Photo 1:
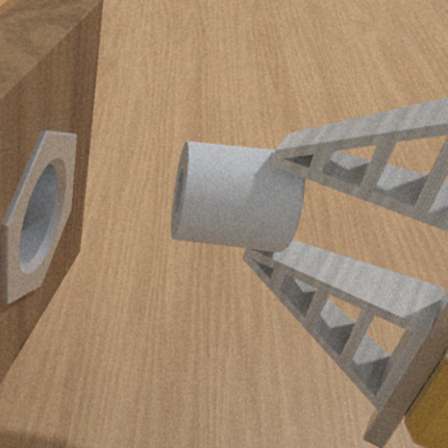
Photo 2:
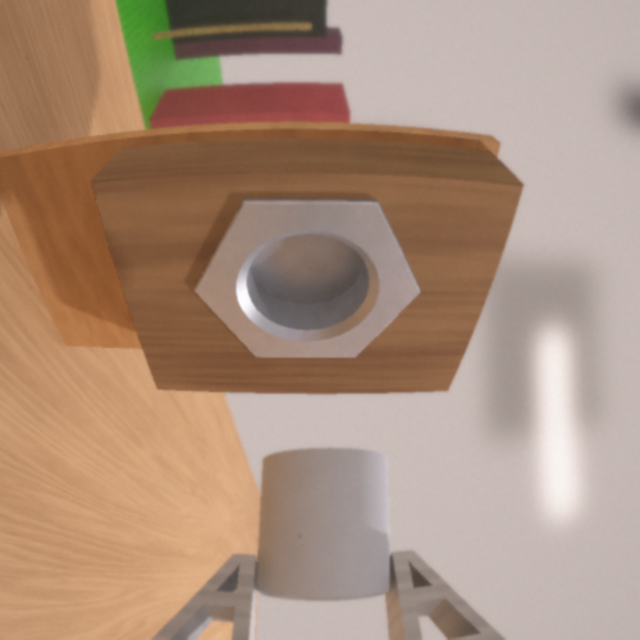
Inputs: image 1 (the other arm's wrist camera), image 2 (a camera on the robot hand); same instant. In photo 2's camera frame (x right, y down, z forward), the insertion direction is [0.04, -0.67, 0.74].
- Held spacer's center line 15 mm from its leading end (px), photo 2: x=324, y=530
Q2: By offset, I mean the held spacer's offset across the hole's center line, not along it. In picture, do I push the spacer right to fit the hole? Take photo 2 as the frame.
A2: No
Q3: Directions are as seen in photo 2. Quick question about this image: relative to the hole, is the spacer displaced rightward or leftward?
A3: It's displaced rightward.
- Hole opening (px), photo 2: x=308, y=292
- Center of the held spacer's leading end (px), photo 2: x=324, y=462
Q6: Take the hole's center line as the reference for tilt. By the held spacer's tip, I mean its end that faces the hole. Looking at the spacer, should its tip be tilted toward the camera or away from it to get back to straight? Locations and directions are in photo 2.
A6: away
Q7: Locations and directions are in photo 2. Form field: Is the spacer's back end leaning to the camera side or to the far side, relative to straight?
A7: The back end leans 15° to the far side.
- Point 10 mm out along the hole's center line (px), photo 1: x=78, y=226
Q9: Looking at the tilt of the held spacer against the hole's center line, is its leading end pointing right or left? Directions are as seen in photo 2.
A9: Right
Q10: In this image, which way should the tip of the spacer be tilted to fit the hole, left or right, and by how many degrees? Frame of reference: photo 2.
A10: Left, 2 degrees
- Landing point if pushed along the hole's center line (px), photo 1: x=74, y=164
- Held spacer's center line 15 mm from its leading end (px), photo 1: x=235, y=197
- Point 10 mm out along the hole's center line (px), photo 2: x=309, y=323
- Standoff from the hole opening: 31 mm
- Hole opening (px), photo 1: x=44, y=216
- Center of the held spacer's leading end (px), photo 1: x=179, y=190
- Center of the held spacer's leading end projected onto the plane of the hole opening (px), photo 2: x=320, y=356
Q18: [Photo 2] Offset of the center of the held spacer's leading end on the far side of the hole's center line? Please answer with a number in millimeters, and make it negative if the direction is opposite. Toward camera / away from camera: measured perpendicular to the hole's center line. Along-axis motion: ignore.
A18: 22
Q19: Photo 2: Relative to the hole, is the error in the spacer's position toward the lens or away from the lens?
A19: Away from the lens
